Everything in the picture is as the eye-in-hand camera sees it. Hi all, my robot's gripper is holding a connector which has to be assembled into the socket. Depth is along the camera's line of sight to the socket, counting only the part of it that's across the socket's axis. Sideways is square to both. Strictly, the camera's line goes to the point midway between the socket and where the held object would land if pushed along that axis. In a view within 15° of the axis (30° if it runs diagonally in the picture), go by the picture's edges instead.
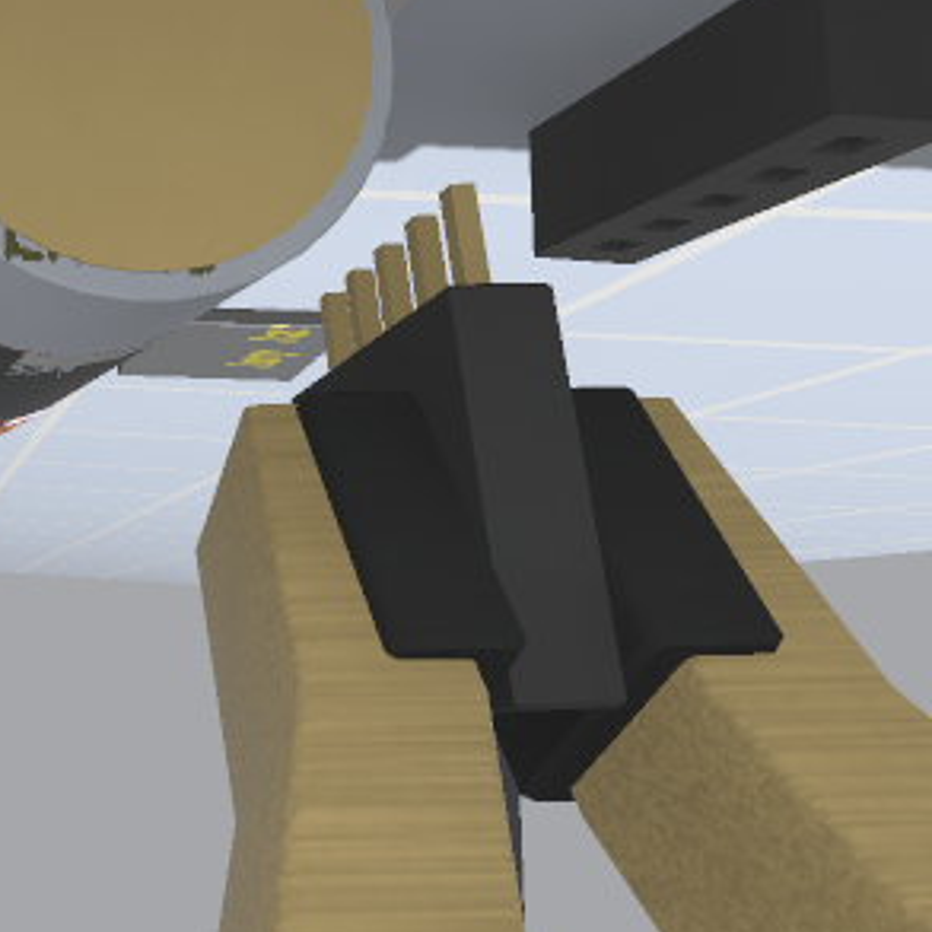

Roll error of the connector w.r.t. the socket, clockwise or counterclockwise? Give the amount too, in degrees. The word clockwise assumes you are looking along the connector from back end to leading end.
Counterclockwise, 4°
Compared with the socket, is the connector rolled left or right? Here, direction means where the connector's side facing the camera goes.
Left
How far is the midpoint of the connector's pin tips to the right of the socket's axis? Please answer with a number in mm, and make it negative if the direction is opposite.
-19
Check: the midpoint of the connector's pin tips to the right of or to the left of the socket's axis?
Left
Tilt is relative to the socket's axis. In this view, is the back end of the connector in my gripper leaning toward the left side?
No
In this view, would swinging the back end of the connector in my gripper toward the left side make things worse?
No
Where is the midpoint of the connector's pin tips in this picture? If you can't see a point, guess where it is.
[388, 247]
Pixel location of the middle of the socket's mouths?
[717, 201]
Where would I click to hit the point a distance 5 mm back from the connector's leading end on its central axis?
[397, 315]
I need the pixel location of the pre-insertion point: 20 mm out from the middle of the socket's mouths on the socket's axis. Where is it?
[739, 503]
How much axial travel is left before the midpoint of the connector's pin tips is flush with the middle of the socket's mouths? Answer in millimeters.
3 mm
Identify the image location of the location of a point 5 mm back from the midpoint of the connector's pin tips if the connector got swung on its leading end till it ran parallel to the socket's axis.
[389, 316]
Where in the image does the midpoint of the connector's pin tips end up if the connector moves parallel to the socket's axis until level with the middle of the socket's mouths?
[387, 209]
